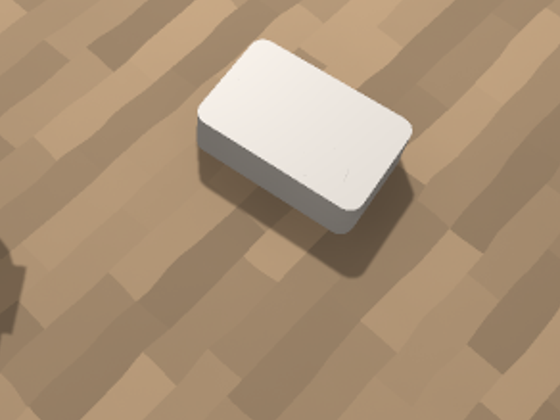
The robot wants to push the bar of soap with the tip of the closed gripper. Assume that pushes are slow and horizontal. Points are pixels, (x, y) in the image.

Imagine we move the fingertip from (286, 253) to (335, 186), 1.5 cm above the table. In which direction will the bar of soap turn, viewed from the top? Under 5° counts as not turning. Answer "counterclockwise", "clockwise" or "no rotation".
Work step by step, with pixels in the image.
In the image, it goes mostly up.
The center of mass is at (300, 134). Projected to the push's height, it's at (301, 130).
The push's line passes right of the center of mass.
Pushing up, right of the center of mass, turns it counterclockwise.
Answer: counterclockwise
